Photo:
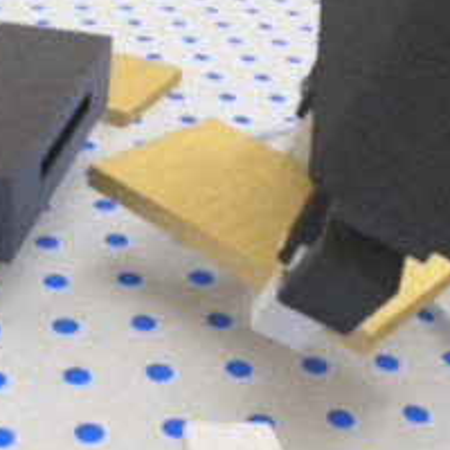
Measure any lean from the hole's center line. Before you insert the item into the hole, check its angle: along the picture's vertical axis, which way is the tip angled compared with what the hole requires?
Up
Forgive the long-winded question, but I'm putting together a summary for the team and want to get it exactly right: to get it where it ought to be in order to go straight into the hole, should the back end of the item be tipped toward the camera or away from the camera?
Away
